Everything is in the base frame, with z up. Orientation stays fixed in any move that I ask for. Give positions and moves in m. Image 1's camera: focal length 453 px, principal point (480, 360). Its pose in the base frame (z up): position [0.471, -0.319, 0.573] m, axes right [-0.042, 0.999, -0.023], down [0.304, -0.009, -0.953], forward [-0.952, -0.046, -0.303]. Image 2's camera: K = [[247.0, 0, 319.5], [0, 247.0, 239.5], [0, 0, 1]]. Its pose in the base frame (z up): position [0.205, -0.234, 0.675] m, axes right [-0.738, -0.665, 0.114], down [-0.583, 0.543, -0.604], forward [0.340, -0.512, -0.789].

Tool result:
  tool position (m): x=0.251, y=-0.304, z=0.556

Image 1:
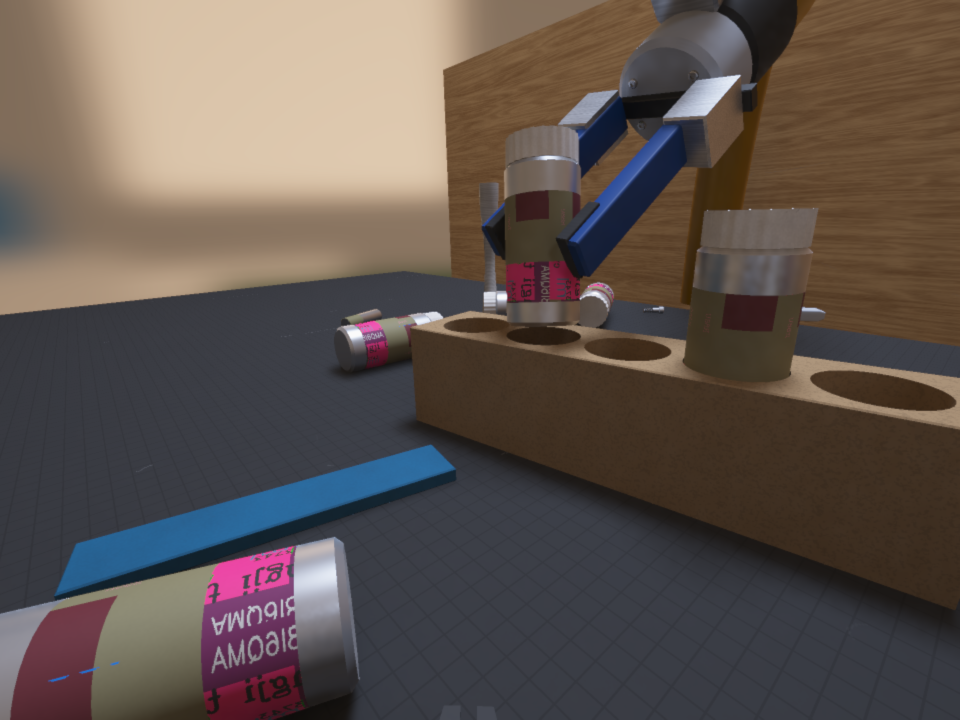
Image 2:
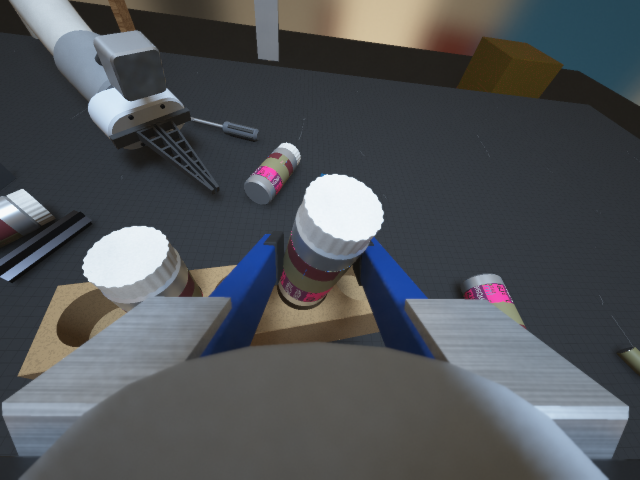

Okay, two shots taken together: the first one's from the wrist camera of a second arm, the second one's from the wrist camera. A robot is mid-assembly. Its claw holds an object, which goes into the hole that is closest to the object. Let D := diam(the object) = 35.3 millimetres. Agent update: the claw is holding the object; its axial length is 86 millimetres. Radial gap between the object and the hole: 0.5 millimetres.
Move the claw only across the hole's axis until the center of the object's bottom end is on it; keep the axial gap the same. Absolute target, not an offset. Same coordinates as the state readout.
x=0.251, y=-0.304, z=0.556
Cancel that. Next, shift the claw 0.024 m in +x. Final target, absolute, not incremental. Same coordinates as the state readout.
x=0.275, y=-0.304, z=0.556
